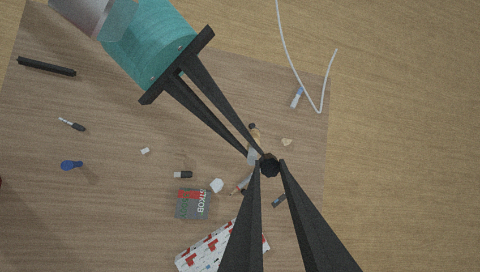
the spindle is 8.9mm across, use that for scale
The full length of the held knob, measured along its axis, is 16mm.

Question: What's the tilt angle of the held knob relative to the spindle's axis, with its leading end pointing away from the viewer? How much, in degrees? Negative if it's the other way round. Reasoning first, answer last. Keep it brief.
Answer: Leading end at (267, 161)
10 mm back along its center line: (269, 165)
If it were straight, that would be at (268, 165)
The difference has a component of 0.6 px toward the viewer
At about 1.23 px/mm, that's 0.6 / 1.23 = 0.5 mm
Its rear end leans asin(0.5 / 10) = 3° that way, so its leading end points away from the viewer
So: 3

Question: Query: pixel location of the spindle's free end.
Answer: (251, 160)

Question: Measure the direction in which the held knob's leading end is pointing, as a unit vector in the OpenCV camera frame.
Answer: [0.04, -0.14, 0.99]

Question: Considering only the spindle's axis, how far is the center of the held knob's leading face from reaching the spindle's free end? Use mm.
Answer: Hard to tell at this size: roughly 0 to 9 mm. A closer look would settle it.

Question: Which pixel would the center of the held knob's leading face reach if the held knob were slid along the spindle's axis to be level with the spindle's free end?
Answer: (267, 161)

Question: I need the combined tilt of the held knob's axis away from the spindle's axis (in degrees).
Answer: 5
